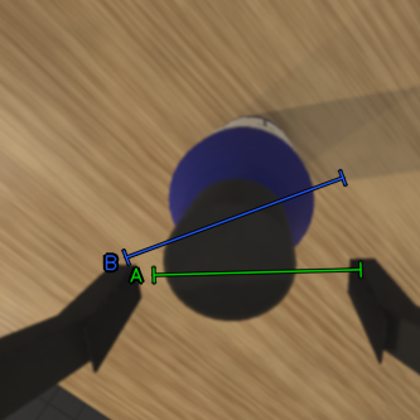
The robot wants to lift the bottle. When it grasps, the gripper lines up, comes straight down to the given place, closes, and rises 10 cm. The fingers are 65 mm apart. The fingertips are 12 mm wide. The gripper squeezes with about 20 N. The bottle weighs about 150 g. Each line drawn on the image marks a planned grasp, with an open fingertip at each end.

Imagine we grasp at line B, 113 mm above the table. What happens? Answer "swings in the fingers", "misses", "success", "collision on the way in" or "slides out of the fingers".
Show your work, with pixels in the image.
Open fingertips: [126, 257] and [342, 177]
Way in: clear.
The fingers overlap it by 23 mm from their tips.
Width at the pads: 28 mm
Once gripped, the pads press on it head-on.
Weight: about 150 g
Center of mass: [247, 178], 2 mm horizontally from the middle of where it's gripped
The pads can hold that.
Answer: success
